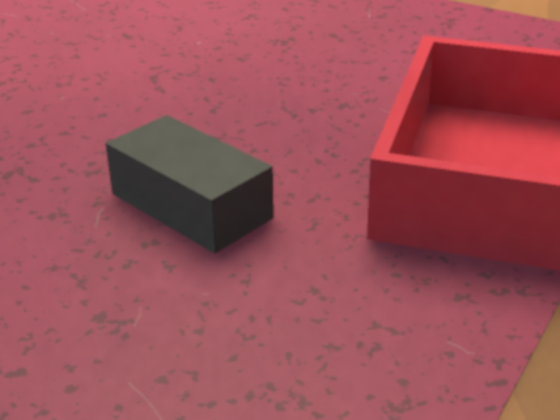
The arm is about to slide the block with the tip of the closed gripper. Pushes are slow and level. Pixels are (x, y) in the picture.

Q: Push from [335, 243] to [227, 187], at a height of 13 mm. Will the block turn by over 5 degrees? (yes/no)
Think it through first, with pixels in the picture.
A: In the picture, it goes mostly left.
The center of mass is at [189, 180]. Projected to the push's height, it's at [188, 167].
The push's line passes through the center of mass.
Pushing left, through the center of mass, slides it with almost no turn.
Answer: no
